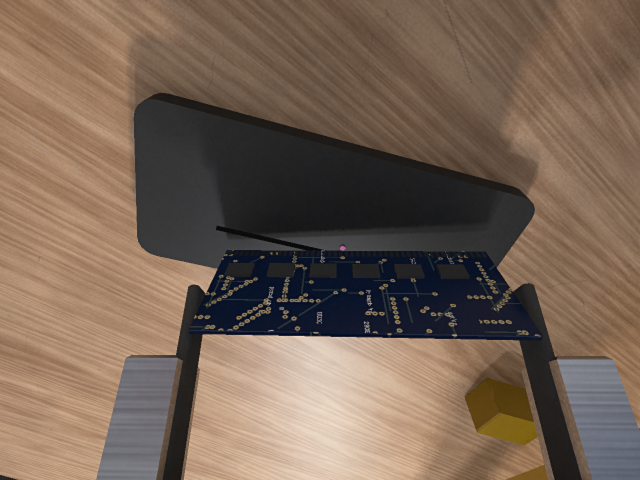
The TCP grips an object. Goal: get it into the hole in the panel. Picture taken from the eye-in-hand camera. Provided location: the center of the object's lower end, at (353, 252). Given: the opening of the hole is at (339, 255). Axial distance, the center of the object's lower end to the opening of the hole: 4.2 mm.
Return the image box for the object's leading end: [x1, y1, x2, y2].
[233, 249, 478, 255]
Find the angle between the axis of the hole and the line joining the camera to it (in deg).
36.8
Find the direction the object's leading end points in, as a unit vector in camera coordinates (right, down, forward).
[0.05, -0.52, 0.85]
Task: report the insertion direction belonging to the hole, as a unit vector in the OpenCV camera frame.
[0.02, -0.58, 0.82]
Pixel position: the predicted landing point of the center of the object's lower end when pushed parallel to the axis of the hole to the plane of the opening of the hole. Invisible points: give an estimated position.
(352, 245)
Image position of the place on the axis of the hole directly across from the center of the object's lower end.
(339, 262)
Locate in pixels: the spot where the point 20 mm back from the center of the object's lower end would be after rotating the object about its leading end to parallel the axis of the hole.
(357, 289)
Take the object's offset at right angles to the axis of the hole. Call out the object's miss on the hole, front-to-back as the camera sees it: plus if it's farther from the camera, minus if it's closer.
-4.0 mm
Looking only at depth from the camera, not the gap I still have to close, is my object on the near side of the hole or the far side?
It's on the near side.
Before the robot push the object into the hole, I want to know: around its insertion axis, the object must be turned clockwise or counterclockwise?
Clockwise
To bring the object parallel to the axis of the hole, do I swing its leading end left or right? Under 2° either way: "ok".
ok
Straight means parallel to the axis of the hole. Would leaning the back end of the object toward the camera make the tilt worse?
Yes
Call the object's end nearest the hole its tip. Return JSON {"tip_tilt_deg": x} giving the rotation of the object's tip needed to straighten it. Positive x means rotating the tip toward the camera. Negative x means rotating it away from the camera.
{"tip_tilt_deg": 3.9}
